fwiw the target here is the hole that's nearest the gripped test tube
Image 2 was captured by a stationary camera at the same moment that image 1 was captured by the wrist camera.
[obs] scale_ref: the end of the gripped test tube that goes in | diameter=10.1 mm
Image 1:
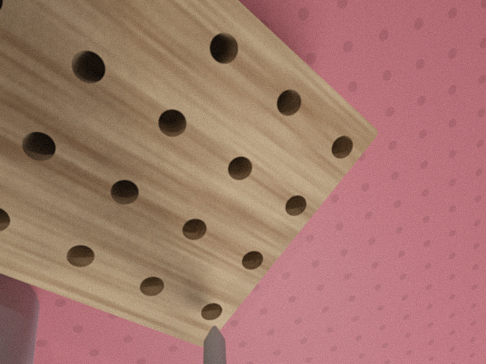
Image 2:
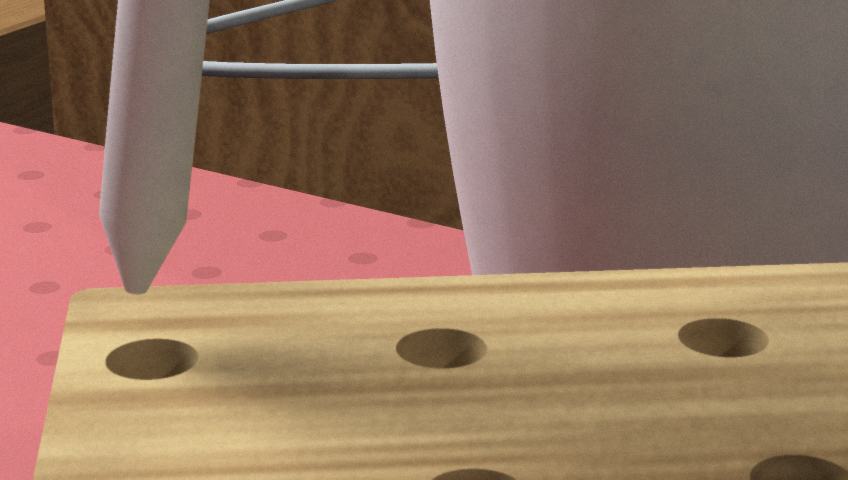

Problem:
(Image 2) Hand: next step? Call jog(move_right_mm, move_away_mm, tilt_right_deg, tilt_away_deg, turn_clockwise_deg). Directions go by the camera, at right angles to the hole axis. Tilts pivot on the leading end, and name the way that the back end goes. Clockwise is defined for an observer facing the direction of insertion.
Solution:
jog(1.4, -2.2, -8, -4, 0)
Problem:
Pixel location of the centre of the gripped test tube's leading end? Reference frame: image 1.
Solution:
(214, 327)
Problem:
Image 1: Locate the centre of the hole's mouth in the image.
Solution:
(211, 311)
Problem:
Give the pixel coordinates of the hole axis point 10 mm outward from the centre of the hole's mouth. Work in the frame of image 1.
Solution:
(215, 326)
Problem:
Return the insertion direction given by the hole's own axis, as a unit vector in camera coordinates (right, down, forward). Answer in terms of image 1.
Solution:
[-0.25, -0.36, 0.90]
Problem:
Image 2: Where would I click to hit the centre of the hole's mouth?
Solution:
(152, 358)
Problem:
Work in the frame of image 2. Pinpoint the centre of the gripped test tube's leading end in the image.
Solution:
(135, 290)
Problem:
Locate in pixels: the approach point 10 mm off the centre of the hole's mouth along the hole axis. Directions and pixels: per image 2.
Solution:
(147, 281)
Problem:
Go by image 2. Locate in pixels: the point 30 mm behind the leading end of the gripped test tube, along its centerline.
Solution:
(160, 40)
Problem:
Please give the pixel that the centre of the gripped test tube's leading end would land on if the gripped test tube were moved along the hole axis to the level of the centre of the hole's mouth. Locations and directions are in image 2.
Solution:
(139, 351)
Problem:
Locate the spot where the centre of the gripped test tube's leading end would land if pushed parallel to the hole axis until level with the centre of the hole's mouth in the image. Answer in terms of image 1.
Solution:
(211, 315)
